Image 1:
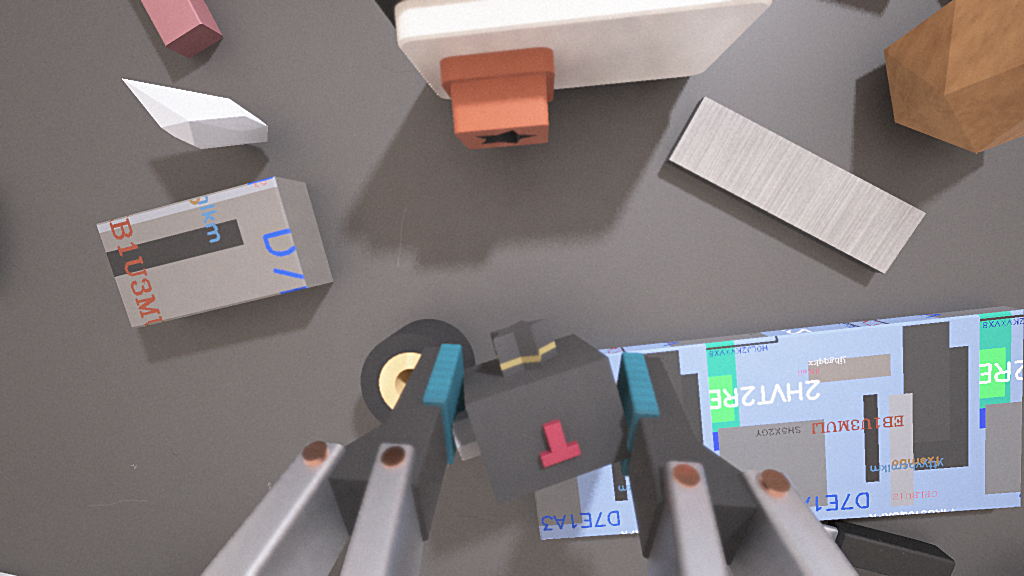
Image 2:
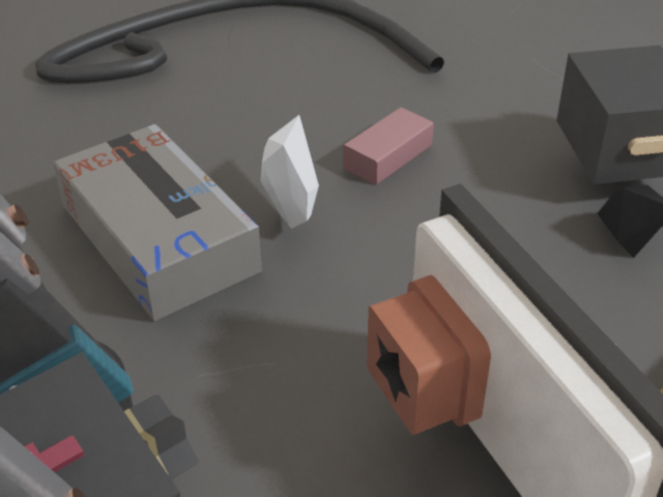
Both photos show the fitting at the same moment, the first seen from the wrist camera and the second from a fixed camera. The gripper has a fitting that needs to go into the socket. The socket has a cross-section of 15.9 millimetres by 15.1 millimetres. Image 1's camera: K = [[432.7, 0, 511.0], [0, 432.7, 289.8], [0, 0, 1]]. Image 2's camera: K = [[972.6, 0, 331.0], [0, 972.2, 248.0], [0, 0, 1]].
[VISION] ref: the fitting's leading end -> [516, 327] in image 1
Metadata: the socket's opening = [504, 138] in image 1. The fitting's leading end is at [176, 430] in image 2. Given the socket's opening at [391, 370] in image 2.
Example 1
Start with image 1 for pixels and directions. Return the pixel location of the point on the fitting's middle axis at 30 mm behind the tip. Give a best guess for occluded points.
[549, 439]

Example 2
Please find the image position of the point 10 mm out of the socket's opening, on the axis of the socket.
[507, 179]

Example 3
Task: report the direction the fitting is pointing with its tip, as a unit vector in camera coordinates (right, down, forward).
[-0.28, -0.95, -0.12]

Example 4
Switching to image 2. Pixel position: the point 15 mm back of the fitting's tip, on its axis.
[106, 471]

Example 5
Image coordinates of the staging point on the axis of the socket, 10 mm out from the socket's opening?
[348, 386]

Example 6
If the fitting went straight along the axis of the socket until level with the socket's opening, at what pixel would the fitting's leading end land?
[392, 350]

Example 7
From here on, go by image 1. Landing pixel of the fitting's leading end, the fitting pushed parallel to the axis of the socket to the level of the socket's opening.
[502, 132]

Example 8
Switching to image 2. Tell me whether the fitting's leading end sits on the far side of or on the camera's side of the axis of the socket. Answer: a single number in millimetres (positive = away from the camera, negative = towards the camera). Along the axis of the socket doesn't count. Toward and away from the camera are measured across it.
-5

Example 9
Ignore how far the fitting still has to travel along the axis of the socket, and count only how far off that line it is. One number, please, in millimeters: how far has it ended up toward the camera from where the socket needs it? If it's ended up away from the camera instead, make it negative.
+5 mm

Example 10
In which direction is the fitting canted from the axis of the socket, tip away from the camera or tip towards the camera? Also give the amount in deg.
Away, 7 deg

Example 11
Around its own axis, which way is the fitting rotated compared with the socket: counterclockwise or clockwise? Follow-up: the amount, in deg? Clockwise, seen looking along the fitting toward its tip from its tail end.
Clockwise, 12 deg

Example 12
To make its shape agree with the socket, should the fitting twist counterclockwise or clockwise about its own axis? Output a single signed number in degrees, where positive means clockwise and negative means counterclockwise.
-12

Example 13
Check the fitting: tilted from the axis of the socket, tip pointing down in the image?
No

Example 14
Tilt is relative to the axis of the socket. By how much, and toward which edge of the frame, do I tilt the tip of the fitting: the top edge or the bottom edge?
10° toward the bottom edge

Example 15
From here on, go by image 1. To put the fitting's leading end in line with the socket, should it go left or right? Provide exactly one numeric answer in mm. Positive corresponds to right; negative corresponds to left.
0

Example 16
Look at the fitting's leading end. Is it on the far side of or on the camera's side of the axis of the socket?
Camera's side

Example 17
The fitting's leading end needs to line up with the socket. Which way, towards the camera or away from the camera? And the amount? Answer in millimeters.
Away, 6 mm
